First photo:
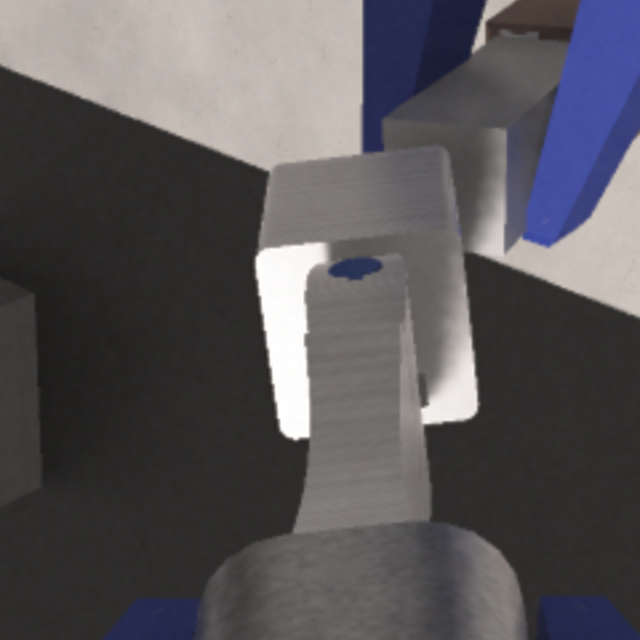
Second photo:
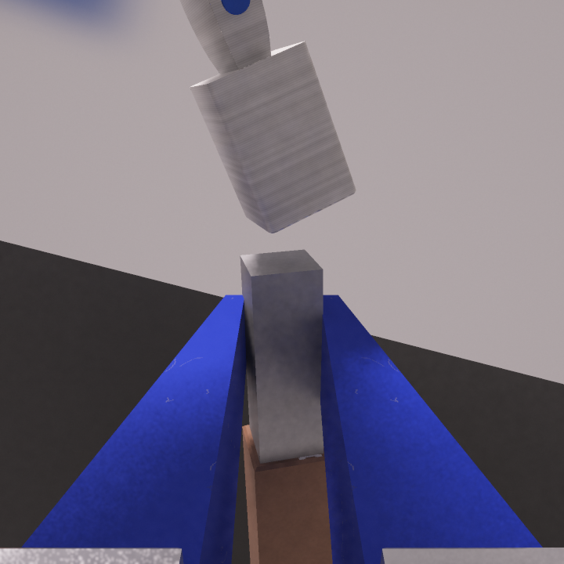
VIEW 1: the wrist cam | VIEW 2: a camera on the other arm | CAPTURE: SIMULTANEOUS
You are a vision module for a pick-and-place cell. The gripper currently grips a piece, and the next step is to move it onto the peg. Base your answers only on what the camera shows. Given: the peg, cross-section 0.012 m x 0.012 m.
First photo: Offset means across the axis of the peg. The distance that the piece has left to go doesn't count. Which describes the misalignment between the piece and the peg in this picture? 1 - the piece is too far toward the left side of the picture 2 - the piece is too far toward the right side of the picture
1
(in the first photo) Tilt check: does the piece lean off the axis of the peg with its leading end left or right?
left
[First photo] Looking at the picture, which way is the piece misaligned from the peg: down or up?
Down
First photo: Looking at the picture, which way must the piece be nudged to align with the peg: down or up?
Up
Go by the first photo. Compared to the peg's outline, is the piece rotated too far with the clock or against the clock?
against
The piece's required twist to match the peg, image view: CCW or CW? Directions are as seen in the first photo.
CW
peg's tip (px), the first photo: [443, 187]
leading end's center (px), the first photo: [368, 241]
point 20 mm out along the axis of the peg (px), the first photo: [370, 252]
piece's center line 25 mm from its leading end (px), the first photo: [369, 339]
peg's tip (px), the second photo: [279, 261]
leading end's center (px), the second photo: [298, 205]
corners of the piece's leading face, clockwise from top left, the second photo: [245, 217], [321, 180], [359, 191], [271, 235]
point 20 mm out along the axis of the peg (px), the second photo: [276, 142]
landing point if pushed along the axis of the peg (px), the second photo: [299, 255]
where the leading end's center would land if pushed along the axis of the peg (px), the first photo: [400, 212]
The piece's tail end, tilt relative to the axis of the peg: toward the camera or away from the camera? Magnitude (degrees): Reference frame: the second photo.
5 deg toward
